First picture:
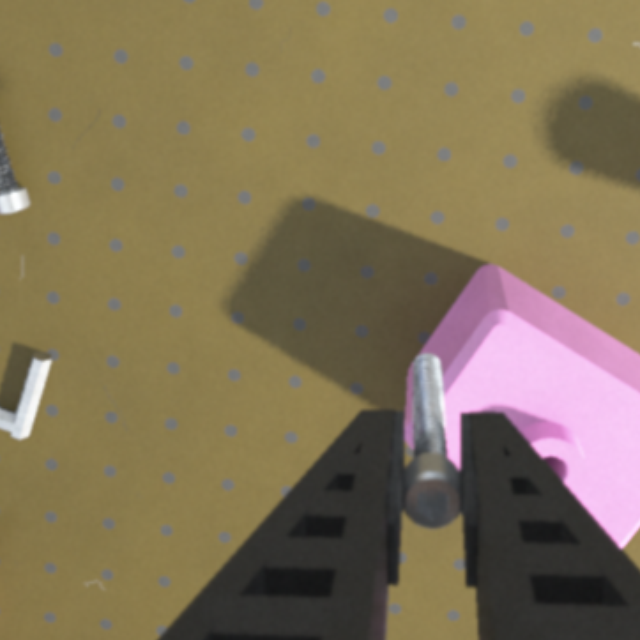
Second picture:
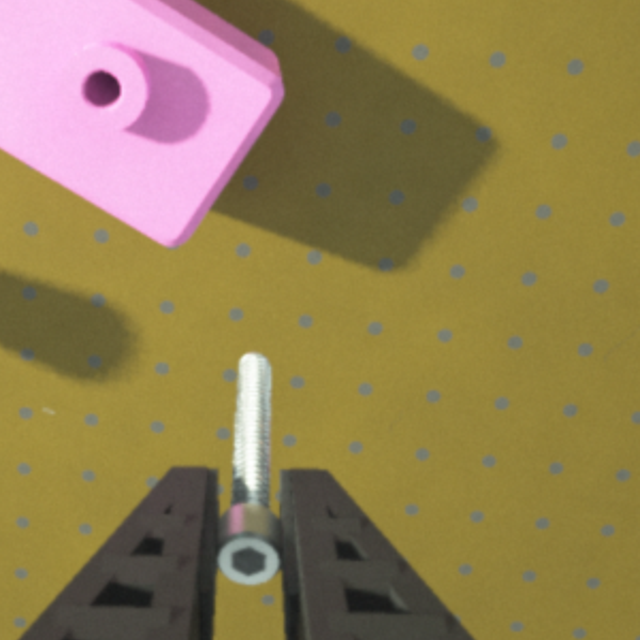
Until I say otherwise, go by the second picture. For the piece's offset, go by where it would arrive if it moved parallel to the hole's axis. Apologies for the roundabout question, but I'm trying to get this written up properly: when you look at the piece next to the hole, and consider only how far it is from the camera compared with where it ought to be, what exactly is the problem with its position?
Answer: It's too far from the camera

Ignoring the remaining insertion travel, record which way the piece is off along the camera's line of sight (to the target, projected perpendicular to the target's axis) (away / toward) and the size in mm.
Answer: Away, 25 mm

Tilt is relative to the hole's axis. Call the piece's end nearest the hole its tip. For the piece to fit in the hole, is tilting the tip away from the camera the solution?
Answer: Yes

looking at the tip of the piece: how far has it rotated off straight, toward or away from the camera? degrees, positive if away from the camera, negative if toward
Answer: -4°

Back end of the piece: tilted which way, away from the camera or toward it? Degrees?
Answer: Away from the camera, 4°

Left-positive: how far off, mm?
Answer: -28 mm
